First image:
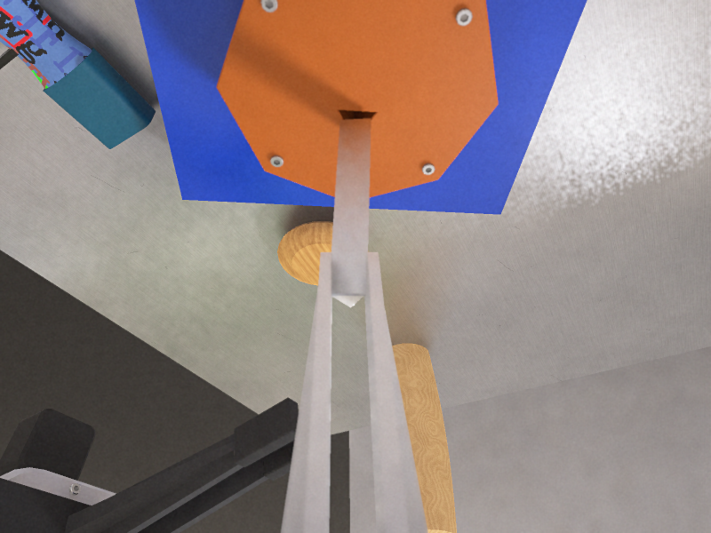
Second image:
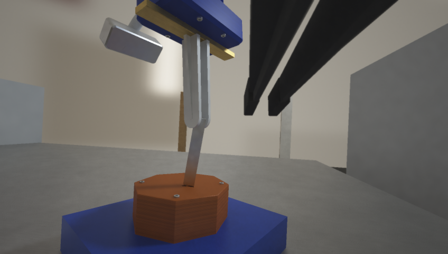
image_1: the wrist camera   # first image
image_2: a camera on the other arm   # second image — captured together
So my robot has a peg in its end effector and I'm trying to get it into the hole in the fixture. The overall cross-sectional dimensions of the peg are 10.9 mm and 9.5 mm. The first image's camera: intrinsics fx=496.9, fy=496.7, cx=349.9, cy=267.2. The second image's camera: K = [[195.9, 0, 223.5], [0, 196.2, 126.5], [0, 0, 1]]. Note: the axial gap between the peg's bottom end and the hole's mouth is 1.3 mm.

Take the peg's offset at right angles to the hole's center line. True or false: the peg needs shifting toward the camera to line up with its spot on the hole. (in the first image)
True
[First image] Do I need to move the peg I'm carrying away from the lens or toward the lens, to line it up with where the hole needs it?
I need to move it toward the lens.
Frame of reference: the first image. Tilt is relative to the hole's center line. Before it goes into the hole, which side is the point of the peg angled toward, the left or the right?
It's angled toward the right.
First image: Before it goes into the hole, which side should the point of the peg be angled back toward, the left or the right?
It should be angled back toward the left.
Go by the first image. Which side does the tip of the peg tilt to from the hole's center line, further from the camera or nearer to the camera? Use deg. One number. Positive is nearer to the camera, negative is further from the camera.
12
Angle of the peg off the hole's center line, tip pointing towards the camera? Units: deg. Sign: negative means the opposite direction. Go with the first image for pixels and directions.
12
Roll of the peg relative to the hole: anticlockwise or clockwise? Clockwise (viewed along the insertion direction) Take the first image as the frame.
Anticlockwise
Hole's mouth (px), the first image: [356, 121]
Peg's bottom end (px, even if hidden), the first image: [356, 124]
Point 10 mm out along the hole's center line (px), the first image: [356, 137]
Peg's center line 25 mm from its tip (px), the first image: [353, 180]
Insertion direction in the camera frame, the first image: [-0.01, -0.75, 0.66]
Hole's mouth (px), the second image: [188, 185]
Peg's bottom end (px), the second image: [189, 184]
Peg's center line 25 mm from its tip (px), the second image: [193, 160]
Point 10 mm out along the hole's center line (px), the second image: [189, 175]
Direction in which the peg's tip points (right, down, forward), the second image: [-0.19, 0.97, 0.16]
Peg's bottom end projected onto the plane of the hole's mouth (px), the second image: [188, 185]
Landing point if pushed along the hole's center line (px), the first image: [356, 122]
